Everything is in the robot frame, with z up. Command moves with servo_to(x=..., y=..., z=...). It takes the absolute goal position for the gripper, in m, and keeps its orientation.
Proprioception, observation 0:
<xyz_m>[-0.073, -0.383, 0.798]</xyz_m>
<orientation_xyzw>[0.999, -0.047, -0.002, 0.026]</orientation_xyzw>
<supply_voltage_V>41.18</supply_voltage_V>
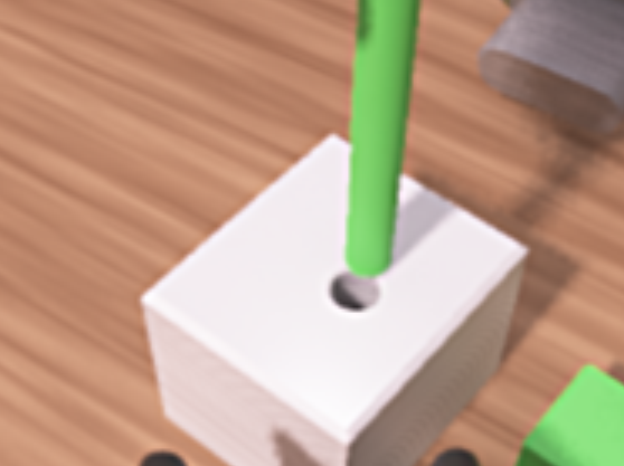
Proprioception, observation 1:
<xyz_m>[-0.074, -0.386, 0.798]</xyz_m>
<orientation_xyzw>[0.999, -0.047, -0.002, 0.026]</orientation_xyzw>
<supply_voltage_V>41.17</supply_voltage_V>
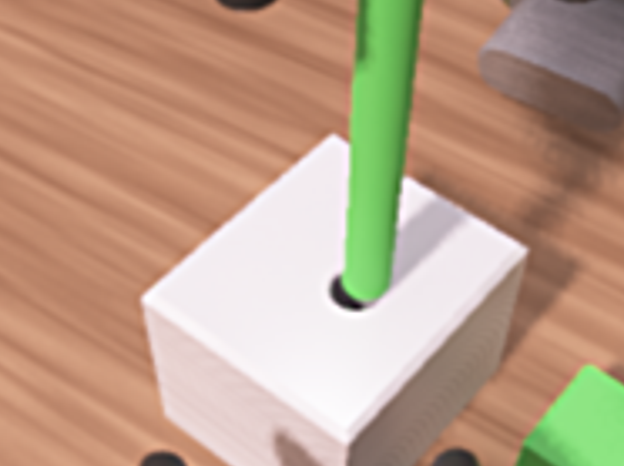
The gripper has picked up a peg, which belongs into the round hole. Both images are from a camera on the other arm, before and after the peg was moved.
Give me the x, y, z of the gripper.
[-0.074, -0.386, 0.798]
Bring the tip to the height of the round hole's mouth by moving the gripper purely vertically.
servo_to(x=-0.074, y=-0.386, z=0.798)
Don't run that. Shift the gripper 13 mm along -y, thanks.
servo_to(x=-0.074, y=-0.399, z=0.798)
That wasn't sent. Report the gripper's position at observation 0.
[-0.073, -0.383, 0.798]
